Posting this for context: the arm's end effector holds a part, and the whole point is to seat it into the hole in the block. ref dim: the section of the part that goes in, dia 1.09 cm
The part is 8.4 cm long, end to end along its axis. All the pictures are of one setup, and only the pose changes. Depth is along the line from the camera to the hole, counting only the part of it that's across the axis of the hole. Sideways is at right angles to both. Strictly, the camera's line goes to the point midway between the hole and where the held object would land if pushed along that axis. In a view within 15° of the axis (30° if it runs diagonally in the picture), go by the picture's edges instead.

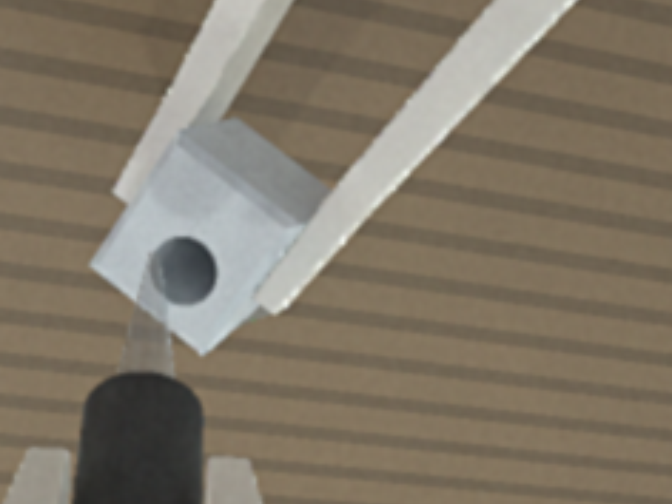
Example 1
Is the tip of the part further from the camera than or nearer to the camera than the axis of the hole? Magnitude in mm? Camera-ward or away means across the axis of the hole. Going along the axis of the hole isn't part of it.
3.1 mm nearer
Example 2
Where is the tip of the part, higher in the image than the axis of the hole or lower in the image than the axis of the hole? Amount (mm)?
5.2 mm higher
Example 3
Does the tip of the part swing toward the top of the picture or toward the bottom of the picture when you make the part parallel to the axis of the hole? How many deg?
31 degrees down
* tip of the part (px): (154, 256)
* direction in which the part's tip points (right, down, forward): [0.07, -0.72, 0.69]

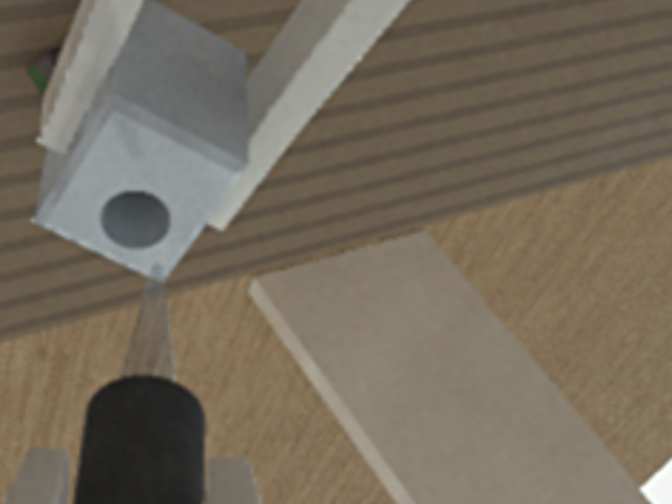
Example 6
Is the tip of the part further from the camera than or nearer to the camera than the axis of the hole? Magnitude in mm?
3.2 mm nearer
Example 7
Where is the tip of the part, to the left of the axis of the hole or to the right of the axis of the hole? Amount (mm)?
4.8 mm right
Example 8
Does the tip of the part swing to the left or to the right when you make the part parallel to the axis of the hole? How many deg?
1 degree left
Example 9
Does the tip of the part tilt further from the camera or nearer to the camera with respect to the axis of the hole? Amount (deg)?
2 degrees further
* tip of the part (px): (157, 268)
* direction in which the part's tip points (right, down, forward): [0.08, -0.69, 0.72]

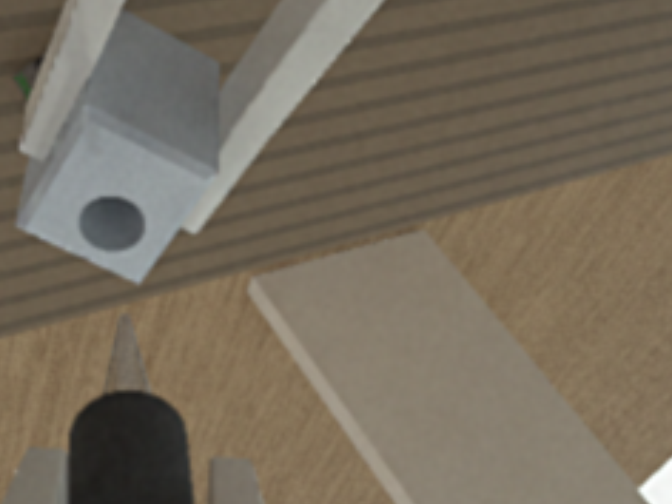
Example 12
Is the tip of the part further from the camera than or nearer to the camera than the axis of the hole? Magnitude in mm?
0.5 mm further
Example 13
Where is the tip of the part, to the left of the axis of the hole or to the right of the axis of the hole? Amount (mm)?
4.4 mm right
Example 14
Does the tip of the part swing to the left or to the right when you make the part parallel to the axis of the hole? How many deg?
3 degrees right
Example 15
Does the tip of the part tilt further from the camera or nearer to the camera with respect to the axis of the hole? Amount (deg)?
13 degrees further
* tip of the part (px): (124, 318)
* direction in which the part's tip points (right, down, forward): [-0.01, -0.56, 0.83]

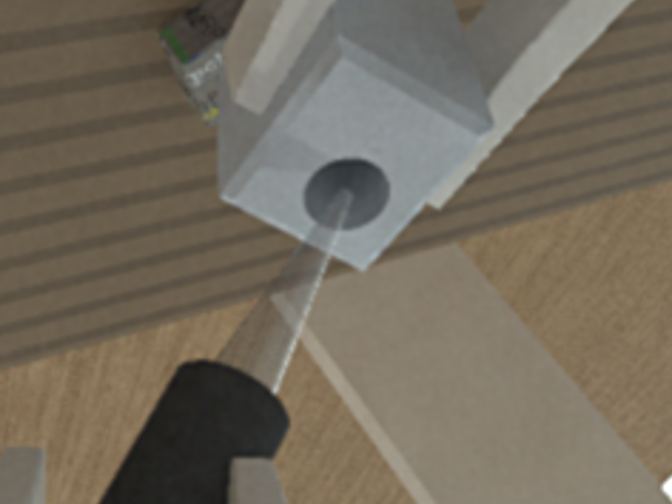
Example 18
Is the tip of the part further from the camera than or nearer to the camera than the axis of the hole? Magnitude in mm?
2.7 mm nearer
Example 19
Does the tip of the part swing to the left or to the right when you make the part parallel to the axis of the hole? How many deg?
30 degrees left
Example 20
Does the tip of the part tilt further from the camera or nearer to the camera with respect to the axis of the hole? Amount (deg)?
14 degrees nearer
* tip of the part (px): (346, 193)
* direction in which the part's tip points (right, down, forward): [0.48, -0.82, 0.32]

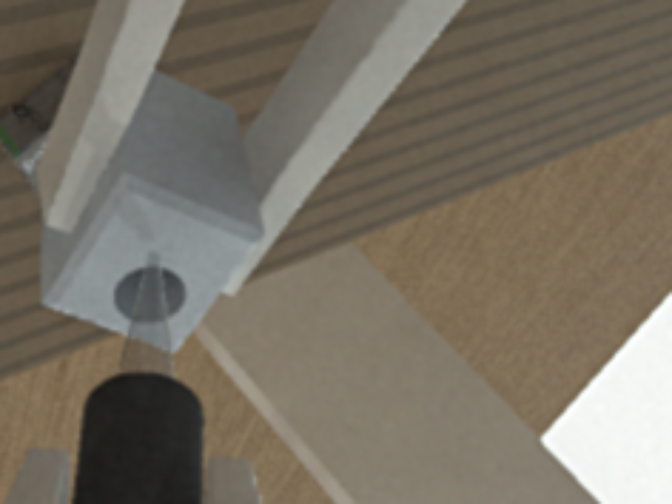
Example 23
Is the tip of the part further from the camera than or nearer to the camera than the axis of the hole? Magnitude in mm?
11.5 mm nearer
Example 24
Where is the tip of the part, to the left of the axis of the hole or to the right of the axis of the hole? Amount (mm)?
1.7 mm right
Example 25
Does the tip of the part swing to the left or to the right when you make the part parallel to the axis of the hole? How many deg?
7 degrees left
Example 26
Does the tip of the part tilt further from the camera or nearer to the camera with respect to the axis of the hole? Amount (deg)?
1 degree further
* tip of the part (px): (154, 256)
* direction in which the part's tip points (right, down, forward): [0.07, -0.72, 0.69]

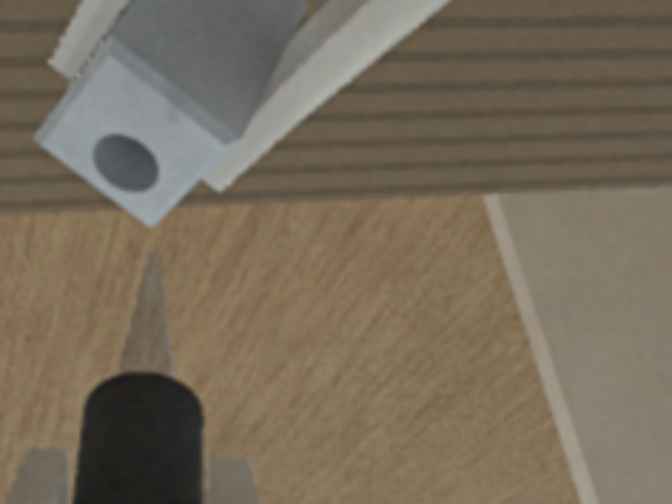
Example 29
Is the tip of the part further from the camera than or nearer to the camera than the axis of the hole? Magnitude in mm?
5.0 mm nearer
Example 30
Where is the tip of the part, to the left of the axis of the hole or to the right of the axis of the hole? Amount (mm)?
12.8 mm right
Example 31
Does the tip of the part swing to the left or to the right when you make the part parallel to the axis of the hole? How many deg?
14 degrees right
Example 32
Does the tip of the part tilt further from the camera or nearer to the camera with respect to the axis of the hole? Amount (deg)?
15 degrees further
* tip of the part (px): (154, 256)
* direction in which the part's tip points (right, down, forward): [0.07, -0.72, 0.69]

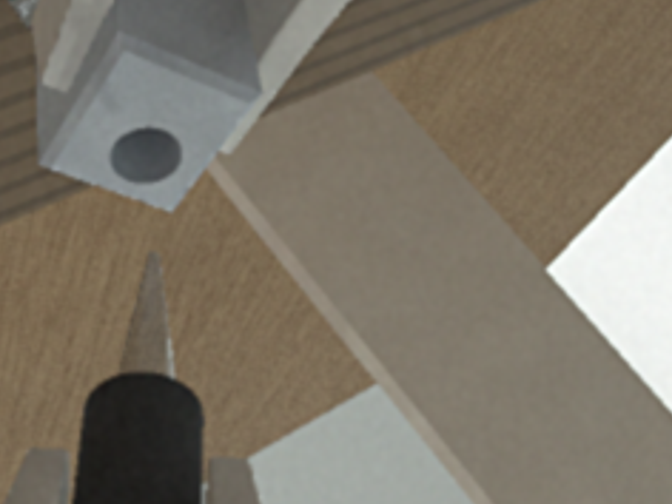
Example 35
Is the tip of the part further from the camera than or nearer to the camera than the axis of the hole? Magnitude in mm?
2.8 mm further
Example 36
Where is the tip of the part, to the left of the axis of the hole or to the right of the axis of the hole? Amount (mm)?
0.4 mm left
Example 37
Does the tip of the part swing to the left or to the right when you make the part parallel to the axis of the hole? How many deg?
6 degrees left
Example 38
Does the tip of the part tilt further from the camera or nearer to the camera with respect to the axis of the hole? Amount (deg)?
10 degrees further
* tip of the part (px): (154, 256)
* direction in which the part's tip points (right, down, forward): [0.07, -0.72, 0.69]

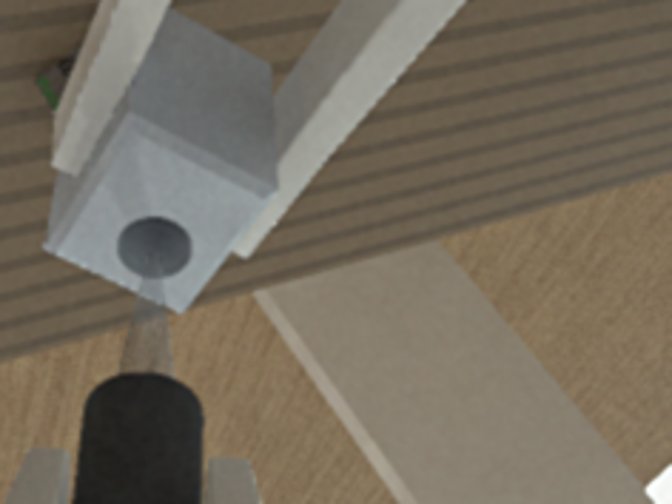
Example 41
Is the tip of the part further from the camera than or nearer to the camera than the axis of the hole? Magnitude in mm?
0.0 mm
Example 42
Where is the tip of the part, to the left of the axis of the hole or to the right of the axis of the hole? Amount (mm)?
0.0 mm
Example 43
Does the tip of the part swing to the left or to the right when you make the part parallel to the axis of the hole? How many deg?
0 degrees
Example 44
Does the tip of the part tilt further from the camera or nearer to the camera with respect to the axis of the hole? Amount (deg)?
0 degrees
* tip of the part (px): (154, 256)
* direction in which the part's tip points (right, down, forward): [0.07, -0.72, 0.69]
